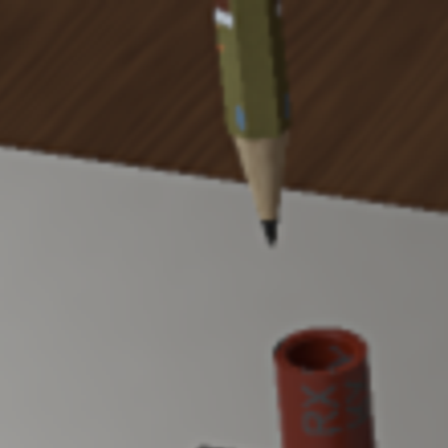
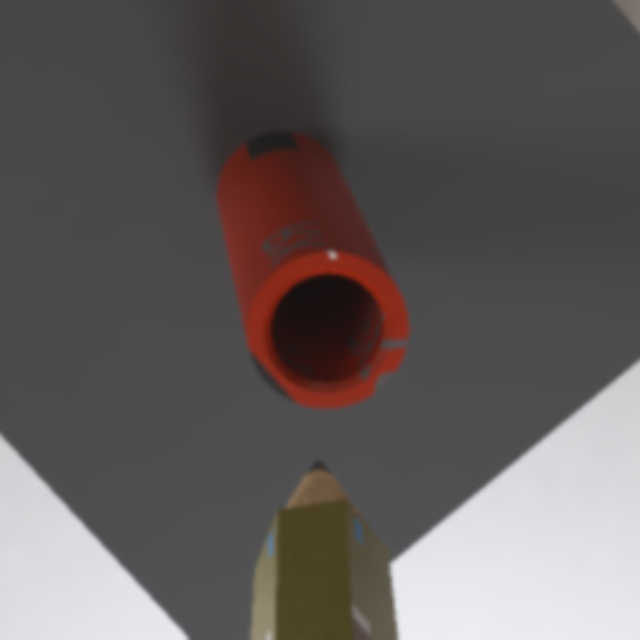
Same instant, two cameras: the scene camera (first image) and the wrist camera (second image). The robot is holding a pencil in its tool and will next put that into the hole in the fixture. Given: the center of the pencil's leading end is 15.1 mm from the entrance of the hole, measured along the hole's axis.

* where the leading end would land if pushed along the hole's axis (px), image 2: (296, 386)
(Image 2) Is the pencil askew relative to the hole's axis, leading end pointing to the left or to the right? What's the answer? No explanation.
right
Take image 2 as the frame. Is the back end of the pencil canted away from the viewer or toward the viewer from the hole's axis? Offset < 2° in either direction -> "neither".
toward
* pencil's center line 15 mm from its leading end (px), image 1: (260, 129)
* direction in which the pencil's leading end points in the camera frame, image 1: [0.05, 0.86, 0.51]
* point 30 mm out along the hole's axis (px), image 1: (301, 133)
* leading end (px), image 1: (272, 245)
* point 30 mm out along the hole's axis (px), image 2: (386, 497)
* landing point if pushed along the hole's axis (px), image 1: (282, 353)
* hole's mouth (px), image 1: (320, 351)
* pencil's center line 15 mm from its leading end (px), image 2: (321, 559)
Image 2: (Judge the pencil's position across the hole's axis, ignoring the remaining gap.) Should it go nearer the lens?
Yes
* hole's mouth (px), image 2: (328, 330)
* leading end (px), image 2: (318, 466)
